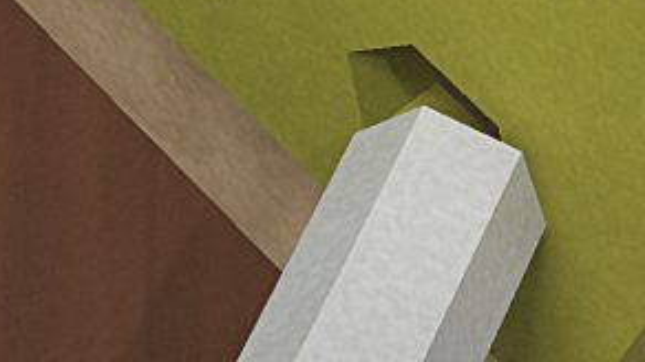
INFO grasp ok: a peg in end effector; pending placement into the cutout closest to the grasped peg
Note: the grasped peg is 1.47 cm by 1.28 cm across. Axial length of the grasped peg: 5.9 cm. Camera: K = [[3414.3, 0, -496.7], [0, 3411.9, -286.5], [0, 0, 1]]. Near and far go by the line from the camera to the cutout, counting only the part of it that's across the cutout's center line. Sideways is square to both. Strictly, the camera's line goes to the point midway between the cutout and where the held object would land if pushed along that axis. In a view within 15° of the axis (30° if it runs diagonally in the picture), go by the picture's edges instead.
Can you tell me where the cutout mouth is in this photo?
[429, 132]

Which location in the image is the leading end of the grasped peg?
[449, 178]

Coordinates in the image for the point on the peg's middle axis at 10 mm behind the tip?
[400, 278]

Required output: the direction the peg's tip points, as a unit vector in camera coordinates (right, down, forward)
[0.51, -0.63, 0.59]

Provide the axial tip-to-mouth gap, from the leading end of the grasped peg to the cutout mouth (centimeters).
0.28 cm

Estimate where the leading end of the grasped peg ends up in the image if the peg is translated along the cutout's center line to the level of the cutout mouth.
[476, 157]

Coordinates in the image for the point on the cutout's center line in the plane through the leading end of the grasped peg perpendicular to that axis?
[403, 153]

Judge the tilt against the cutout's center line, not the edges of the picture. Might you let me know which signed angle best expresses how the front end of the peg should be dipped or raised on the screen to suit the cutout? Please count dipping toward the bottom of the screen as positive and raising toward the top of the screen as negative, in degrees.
+19°

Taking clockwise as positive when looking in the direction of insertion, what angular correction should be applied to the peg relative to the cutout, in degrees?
4°

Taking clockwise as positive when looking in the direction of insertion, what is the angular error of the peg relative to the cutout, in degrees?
-4°

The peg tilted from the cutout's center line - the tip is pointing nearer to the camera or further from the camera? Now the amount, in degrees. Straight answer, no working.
Further, 11°

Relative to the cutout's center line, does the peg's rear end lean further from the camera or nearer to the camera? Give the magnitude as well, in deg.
Nearer, 11°

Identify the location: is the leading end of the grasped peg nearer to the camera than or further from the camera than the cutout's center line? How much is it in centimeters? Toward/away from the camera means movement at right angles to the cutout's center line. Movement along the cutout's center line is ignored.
Nearer, 0.28 cm
